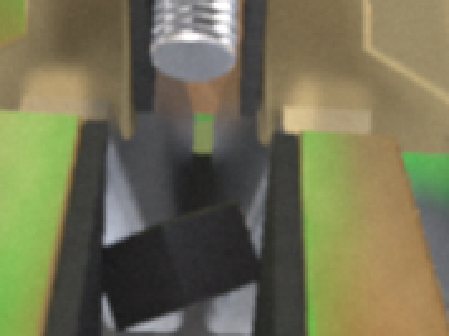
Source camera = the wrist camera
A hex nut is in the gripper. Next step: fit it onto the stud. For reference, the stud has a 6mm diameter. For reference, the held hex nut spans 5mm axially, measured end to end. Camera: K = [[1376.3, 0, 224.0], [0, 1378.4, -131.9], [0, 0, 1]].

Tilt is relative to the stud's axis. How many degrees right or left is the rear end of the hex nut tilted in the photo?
22° right.

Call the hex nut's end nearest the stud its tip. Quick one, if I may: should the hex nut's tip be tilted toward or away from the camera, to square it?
Away

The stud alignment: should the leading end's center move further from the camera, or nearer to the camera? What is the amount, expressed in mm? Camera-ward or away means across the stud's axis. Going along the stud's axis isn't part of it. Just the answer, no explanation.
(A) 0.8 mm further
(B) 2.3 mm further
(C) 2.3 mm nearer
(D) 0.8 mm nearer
D

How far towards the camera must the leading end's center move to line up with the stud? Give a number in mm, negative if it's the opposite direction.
0.8

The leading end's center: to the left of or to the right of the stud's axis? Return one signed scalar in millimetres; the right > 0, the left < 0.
-1.0

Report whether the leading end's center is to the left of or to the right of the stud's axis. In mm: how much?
left, 1.0 mm

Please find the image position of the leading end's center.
[168, 226]

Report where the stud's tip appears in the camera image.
[193, 60]

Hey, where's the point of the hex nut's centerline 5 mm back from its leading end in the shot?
[193, 303]

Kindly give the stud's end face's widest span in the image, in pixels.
84 px

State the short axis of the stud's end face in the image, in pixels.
44 px

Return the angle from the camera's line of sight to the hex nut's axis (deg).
86°

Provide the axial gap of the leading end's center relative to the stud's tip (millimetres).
11.9 mm

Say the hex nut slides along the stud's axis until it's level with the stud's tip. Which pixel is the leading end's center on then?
[178, 66]

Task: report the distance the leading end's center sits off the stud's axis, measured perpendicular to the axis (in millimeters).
1.3 mm
